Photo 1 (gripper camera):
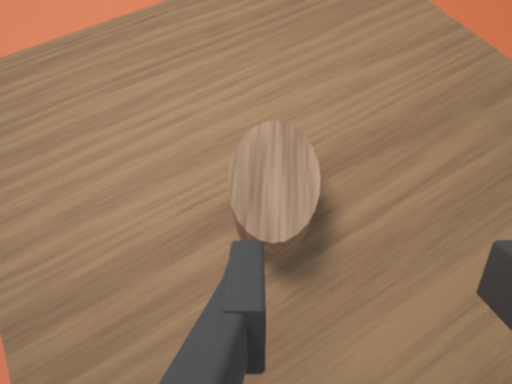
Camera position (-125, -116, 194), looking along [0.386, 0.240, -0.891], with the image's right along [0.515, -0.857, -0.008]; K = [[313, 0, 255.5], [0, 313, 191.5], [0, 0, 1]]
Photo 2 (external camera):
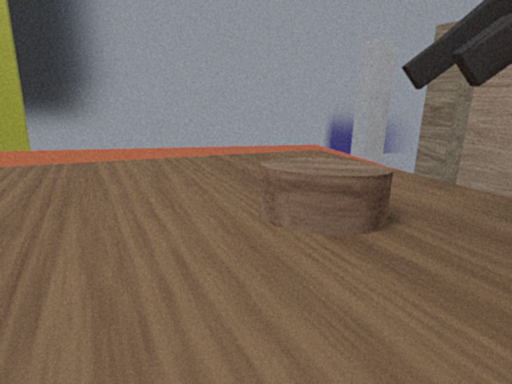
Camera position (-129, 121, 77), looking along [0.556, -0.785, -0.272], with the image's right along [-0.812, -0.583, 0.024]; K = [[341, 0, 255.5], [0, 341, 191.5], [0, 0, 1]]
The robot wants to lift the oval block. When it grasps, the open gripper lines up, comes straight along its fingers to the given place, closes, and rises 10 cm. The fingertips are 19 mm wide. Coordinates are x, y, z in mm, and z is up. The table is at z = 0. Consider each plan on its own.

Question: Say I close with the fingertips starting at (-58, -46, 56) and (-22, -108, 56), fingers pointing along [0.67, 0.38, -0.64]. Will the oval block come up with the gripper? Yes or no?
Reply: No

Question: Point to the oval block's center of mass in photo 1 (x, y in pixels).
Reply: (272, 189)

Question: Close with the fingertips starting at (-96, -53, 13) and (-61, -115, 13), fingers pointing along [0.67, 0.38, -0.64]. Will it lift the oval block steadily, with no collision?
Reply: No
